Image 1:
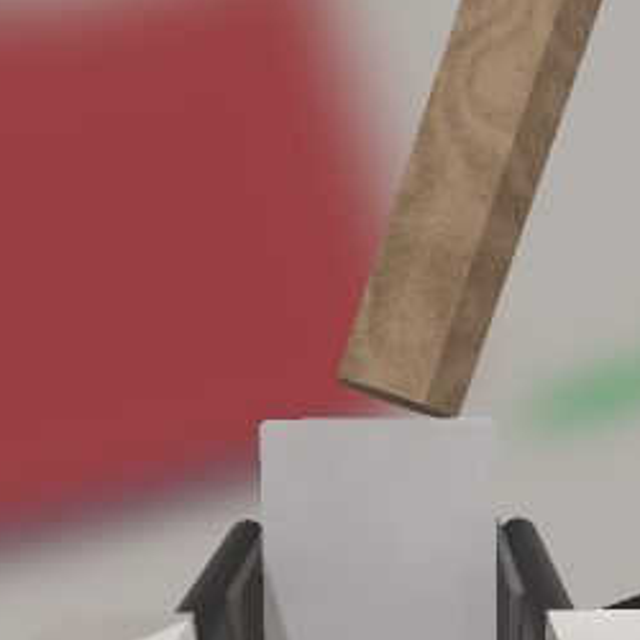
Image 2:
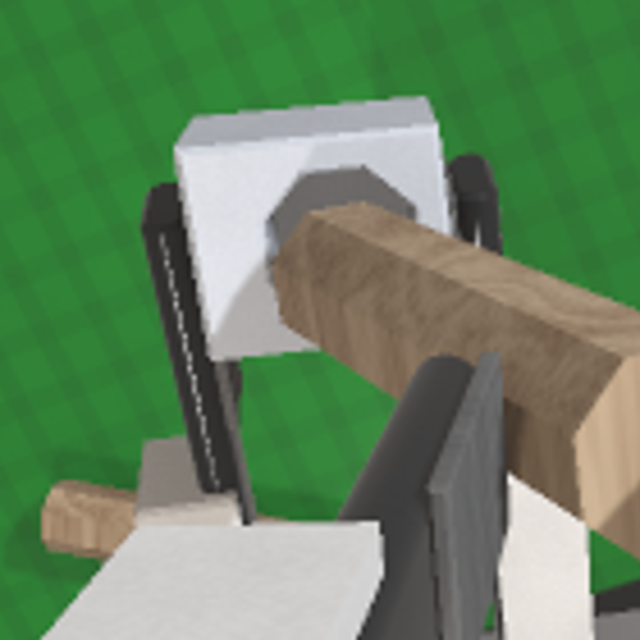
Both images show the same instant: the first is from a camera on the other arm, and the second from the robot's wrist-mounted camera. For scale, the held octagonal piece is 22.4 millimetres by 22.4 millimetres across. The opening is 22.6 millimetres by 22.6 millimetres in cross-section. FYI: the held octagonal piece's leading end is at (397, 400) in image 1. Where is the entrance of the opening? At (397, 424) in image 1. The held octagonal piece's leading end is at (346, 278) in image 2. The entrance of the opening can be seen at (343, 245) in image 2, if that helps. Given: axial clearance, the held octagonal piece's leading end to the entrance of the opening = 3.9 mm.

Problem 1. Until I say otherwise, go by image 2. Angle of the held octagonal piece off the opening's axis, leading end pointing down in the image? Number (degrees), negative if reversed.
1
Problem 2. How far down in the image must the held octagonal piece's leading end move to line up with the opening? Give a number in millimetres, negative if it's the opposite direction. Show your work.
Leading end at (346, 278), opening at (343, 245)
Gap along the axis ≈ 3.9 mm
Pushed straight in, it lands at (346, 272)
Its miss has a component of 27.4 px down in the image
Scale that way ≈ 6.33 px/mm
Offset = 27.4 / 6.33 = 4.3 mm
Answer: -4.3
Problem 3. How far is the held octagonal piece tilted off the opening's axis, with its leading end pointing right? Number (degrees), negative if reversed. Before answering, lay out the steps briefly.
Leading end at (346, 278)
50 mm back along its center line: (481, 349)
If it were straight, that would be at (349, 368)
The difference has a component of 134.4 px right
At about 8.08 px/mm, that's 134.4 / 8.08 = 16.6 mm
Its back end leans asin(16.6 / 50) = 19° that way, so its leading end points left
Answer: -19
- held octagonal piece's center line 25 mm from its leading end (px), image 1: (442, 265)
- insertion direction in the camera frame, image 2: [-0.21, -0.32, 0.92]
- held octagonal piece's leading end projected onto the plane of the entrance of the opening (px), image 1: (397, 422)
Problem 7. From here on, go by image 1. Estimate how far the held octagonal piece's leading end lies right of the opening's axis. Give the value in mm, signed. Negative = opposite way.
-0.1
